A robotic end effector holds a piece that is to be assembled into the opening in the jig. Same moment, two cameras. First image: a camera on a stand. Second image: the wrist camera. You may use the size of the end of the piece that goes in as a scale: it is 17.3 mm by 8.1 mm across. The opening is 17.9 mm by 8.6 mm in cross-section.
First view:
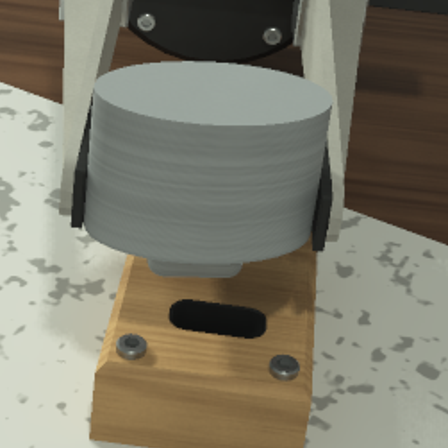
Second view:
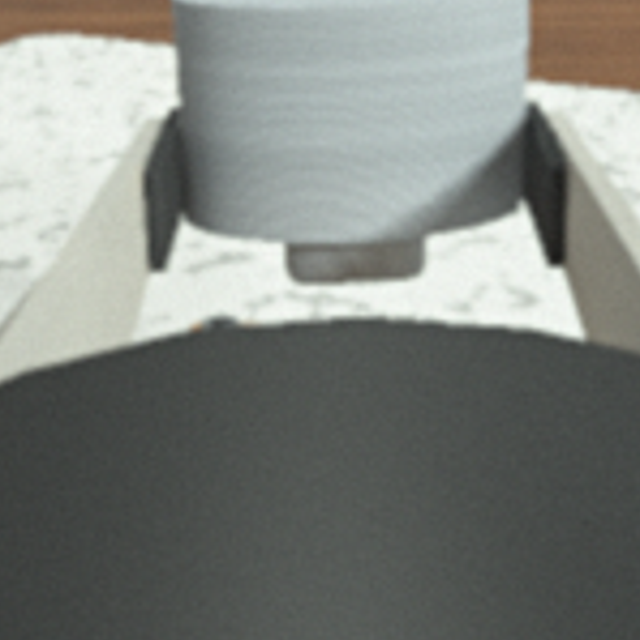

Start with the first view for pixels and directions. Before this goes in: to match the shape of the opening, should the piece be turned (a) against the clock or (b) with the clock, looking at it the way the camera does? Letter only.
b
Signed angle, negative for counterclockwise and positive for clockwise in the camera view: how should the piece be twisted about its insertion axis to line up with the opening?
11°
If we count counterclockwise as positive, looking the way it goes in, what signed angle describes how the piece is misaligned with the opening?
11°
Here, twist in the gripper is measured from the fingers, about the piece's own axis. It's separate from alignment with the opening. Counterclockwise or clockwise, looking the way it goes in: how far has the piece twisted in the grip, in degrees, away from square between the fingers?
counterclockwise, 8 degrees
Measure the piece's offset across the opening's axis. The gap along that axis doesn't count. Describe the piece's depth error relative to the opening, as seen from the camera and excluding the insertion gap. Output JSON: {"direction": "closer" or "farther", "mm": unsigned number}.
{"direction": "closer", "mm": 2}
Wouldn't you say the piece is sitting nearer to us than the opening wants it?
Yes
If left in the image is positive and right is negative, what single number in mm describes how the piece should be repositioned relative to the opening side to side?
-6 mm
